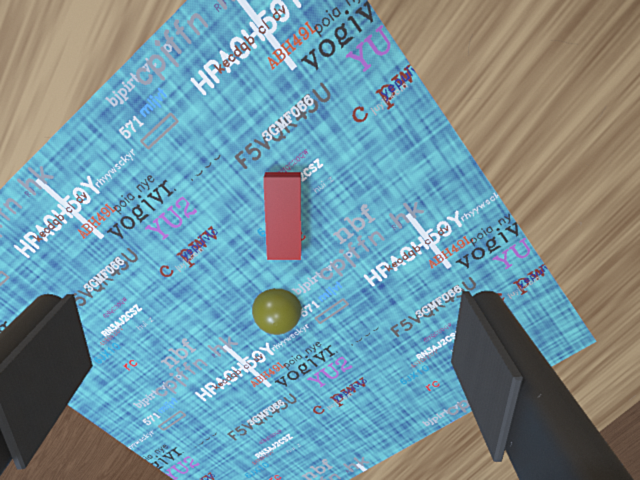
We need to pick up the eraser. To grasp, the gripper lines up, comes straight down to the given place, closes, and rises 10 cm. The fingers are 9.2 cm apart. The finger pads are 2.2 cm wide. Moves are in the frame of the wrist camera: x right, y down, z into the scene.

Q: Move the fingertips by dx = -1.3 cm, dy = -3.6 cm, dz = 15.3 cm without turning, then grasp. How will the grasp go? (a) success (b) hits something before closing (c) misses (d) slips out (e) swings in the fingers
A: a

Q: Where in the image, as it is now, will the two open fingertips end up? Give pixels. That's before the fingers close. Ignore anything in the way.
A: (199, 217) and (354, 216)

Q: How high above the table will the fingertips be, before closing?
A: 0.8 cm

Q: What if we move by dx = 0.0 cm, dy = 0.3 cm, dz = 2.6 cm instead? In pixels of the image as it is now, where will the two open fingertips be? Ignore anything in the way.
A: (130, 323) and (429, 321)

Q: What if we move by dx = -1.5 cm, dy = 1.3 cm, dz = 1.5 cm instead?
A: (58, 365) and (385, 361)

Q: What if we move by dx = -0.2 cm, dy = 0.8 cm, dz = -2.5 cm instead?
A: (3, 396) and (481, 390)

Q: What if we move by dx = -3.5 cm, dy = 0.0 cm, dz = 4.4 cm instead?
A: (49, 304) and (316, 302)

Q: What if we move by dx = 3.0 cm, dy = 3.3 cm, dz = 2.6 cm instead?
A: (227, 423) and (527, 419)

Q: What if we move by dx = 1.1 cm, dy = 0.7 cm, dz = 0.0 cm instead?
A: (129, 357) and (499, 353)

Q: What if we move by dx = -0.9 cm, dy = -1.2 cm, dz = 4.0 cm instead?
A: (122, 269) and (394, 268)
